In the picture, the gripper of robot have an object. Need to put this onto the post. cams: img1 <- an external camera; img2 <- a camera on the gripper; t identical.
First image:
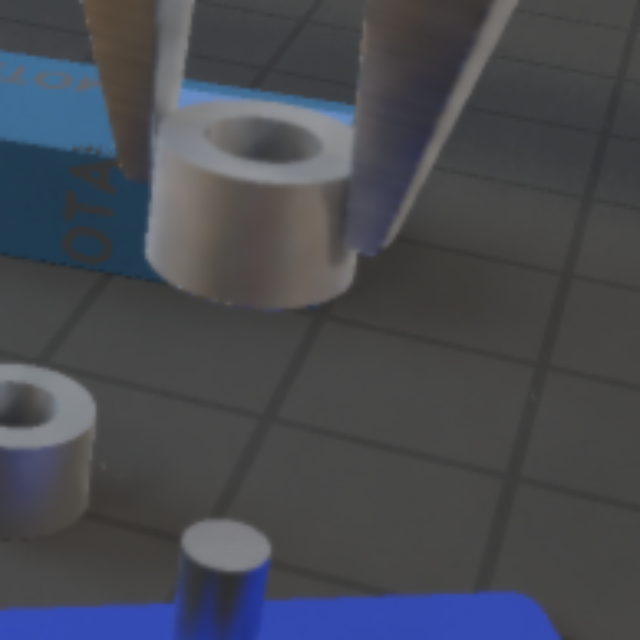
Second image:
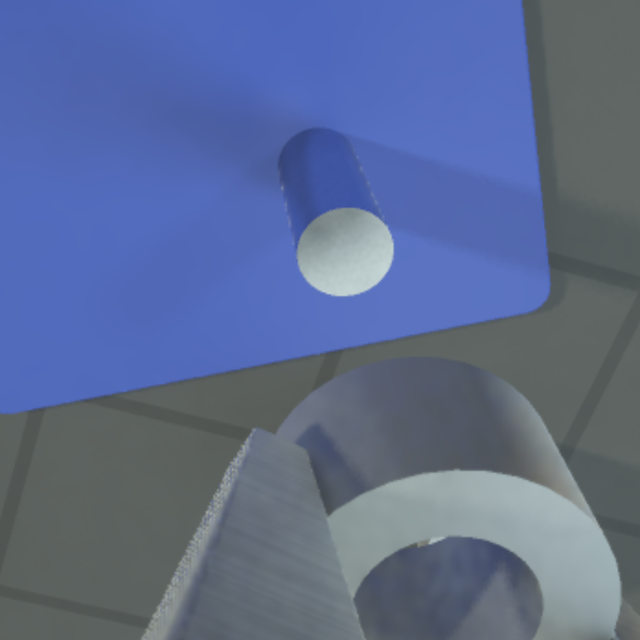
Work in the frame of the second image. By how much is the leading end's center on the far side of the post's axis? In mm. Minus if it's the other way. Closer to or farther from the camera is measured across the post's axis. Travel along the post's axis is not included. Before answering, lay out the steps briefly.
The second image: leading end at (406, 483), post at (345, 252)
The first image: leading end at (249, 261), post at (226, 544)
Let g be the gap along the axis, d the offset away from the second image's camera, and s the offset to the right in the second image
s ≈ -1.2 mm
In the second image it looks 24.2 mm out along the axis: 0.42 g + 0.91 d + 0.01 s = 24.2
In the first image it looks 39.5 mm out along the axis: 0.83 g + 0.5 d - 0.22 s = 39.5
Solving: g = 43.3 mm, d = 6.6 mm
=> +6.6
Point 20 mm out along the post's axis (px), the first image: (240, 426)
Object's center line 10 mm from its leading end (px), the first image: (257, 198)
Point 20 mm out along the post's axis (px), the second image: (367, 320)
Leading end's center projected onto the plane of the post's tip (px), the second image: (350, 297)
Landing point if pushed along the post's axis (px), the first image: (218, 518)
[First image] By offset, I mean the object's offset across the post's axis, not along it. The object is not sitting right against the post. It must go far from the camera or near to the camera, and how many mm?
Near to the camera, by 6.6 mm.
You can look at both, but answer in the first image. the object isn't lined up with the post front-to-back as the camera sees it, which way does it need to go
forward, toward the camera
